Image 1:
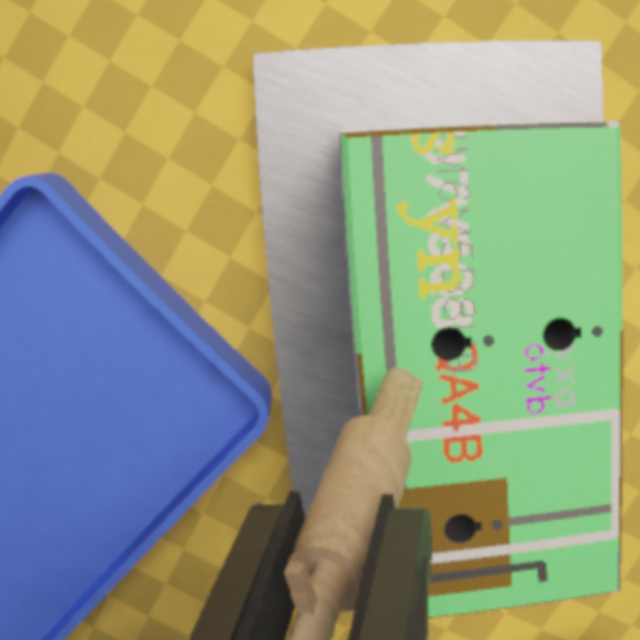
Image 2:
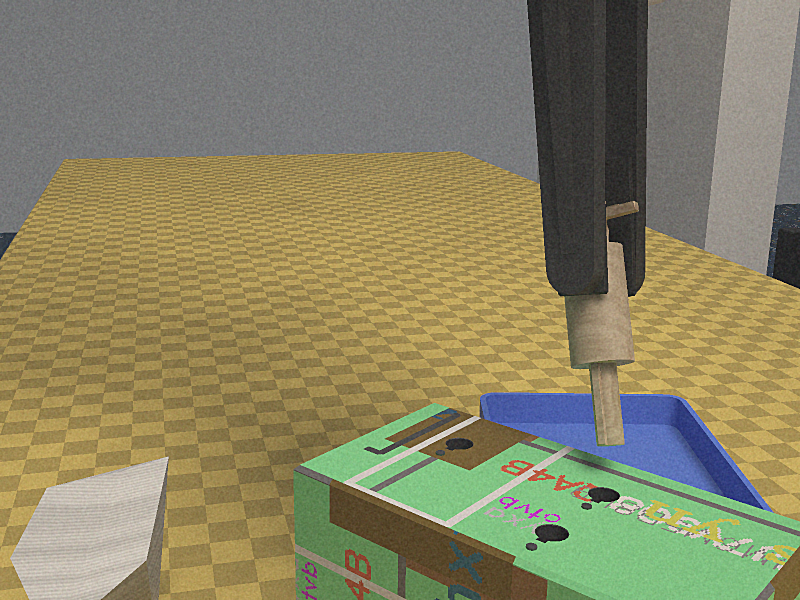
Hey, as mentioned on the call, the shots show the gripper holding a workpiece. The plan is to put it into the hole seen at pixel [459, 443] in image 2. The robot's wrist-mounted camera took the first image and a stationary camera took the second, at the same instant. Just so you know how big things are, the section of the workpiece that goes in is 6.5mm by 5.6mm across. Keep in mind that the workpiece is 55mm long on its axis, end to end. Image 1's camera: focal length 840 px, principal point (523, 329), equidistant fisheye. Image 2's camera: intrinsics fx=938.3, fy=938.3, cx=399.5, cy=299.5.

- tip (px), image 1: (400, 380)
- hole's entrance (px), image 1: (460, 528)
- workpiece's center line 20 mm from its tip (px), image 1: (369, 467)
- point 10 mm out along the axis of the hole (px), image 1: (469, 555)
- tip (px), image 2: (610, 445)
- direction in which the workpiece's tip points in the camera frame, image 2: [0.05, 0.98, -0.21]
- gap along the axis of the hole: 6 mm
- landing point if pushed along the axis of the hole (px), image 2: (608, 473)
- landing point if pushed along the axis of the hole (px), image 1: (398, 369)
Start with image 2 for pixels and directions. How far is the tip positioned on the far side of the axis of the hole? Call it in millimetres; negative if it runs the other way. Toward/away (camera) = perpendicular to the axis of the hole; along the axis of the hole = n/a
-8
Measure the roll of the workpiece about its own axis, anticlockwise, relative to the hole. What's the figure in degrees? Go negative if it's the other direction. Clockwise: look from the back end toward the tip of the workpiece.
1
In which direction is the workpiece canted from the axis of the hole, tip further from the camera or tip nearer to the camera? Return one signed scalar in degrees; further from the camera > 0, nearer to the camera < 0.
-28
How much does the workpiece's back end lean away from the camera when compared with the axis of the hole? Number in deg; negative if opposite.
28
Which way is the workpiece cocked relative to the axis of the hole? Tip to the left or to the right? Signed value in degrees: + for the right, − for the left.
8
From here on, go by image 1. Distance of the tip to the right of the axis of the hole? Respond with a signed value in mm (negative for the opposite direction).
-3
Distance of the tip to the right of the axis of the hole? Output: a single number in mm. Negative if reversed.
-3
